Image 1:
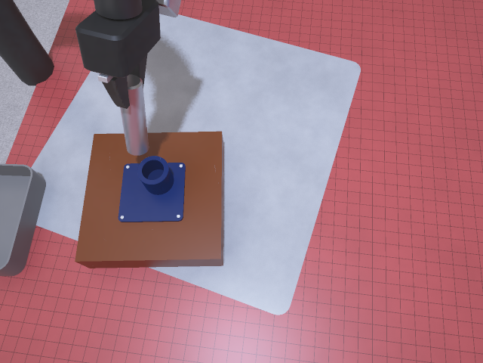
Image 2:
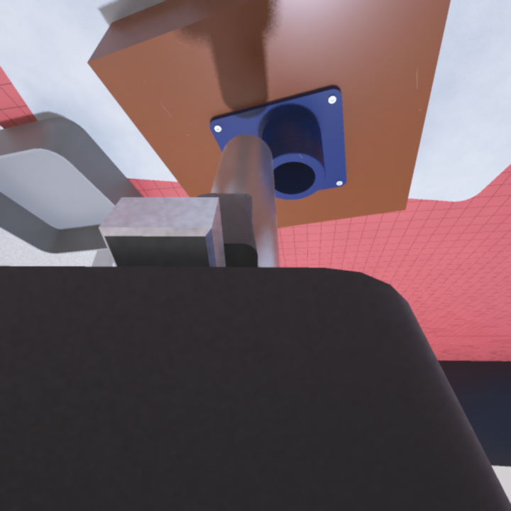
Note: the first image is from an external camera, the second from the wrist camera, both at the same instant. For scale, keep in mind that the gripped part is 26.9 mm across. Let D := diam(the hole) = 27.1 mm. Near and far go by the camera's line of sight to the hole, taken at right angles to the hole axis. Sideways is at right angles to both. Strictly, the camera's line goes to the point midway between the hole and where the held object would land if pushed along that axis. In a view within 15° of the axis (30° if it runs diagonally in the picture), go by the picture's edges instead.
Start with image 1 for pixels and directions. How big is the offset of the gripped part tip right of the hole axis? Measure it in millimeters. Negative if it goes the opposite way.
-3.3
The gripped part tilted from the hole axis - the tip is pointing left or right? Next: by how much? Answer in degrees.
16 degrees left
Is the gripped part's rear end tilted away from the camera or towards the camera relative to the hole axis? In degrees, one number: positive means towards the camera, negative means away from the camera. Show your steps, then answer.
Tip at [137, 149]
50 mm back along its center line: [133, 117]
If it were straight, that would be at [126, 128]
The difference has a component of 8.3 px away from the camera
At about 0.75 px/mm, that's 8.3 / 0.75 = 11.1 mm
Its rear end leans asin(11.1 / 50) = 13° that way, so its tip points towards the camera
So: -13
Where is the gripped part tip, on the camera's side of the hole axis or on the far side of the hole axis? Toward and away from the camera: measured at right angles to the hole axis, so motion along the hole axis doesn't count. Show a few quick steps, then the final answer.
Image 1: tip at [137, 149], hole at [152, 169]
Image 2: tip at [247, 159], hole at [292, 179]
Let g be the gap along the axis, d the offset away from image 1's camera, and s the offset to the right in image 1
s ≈ -3.3 mm
In image 1 it looks 31.1 mm out along the axis: 0.47 g + 0.88 d + 0.01 s = 31.1
In image 2 it looks -11.7 mm out along the axis: 0.72 g - 0.53 d - 0.45 s = -11.7
Solving: g = 5.5 mm, d = 32.4 mm
So: far side
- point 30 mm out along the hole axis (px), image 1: [146, 159]
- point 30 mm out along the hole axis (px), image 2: [293, 219]
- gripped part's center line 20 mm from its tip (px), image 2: [245, 175]
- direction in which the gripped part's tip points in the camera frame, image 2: [0.01, -0.64, 0.77]
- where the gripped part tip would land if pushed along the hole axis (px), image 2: [247, 152]
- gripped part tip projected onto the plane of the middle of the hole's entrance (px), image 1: [139, 151]
